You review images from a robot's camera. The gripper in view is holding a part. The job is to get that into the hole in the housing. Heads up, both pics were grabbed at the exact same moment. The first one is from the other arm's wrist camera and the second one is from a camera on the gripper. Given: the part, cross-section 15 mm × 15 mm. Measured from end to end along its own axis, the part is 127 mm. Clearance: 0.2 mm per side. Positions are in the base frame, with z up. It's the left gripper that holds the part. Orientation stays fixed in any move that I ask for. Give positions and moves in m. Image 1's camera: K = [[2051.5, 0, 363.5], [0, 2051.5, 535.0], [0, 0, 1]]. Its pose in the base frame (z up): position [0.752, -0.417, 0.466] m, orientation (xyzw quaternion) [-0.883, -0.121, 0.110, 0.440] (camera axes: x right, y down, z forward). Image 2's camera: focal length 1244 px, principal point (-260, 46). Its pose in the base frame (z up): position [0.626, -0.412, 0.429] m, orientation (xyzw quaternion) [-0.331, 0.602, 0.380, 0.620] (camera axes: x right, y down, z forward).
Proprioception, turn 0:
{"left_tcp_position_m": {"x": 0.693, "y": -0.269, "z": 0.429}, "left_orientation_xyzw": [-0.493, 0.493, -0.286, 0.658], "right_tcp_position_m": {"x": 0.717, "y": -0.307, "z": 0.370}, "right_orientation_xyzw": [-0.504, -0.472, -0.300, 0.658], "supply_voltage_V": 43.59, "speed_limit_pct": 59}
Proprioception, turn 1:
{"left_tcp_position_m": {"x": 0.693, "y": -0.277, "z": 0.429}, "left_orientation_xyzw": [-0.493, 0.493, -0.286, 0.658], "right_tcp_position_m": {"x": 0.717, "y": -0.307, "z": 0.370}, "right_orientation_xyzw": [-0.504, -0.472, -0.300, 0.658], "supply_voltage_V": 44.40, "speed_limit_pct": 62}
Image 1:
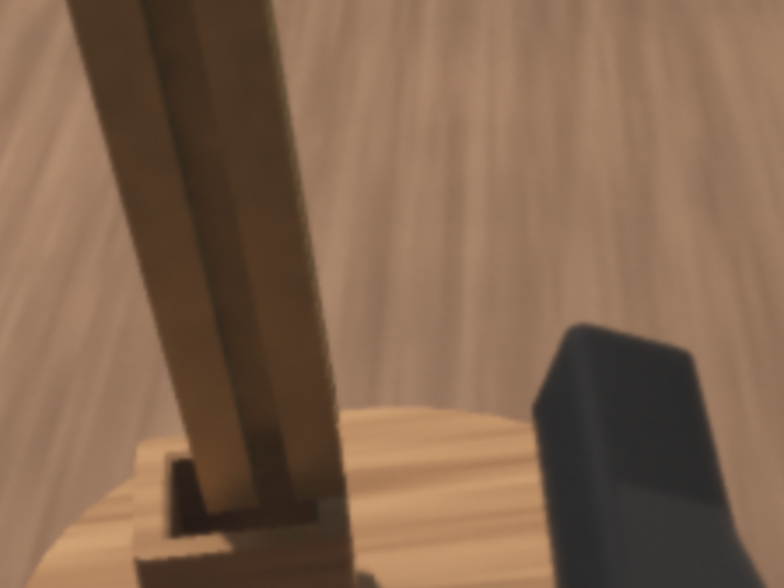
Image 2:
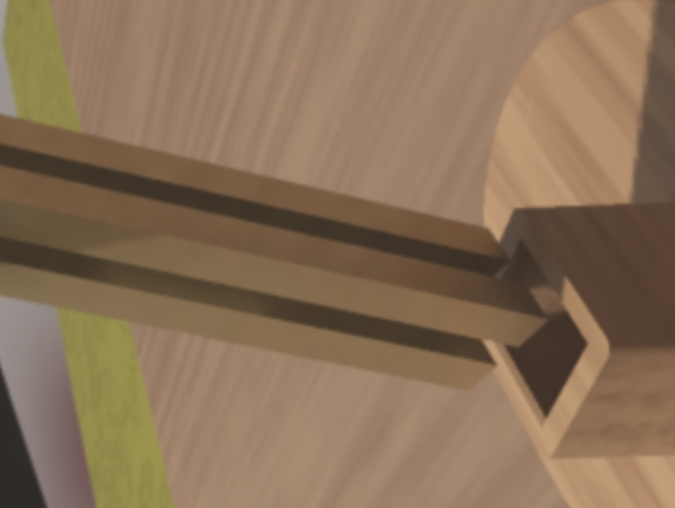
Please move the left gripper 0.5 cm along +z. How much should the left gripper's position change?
{"x": 0.000, "y": 0.000, "z": 0.005}

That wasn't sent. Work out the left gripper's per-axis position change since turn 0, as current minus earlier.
{"x": 0.000, "y": -0.008, "z": 0.000}

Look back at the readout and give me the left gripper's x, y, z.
{"x": 0.693, "y": -0.277, "z": 0.429}
